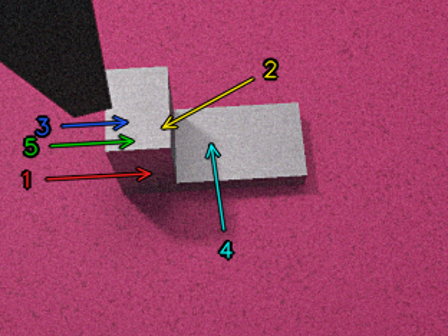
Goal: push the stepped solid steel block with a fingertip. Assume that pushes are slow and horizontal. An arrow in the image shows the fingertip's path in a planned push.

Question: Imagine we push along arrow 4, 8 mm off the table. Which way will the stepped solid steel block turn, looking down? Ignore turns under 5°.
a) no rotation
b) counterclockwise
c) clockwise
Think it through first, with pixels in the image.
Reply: The push goes from (223, 229) to (211, 145).
In the image, it goes mostly up.
The center of mass is at (177, 138). Projected to the push's height, it's at (179, 148).
The push's line passes right of the center of mass.
Pushing up, right of the center of mass, turns it counterclockwise.
Answer: b
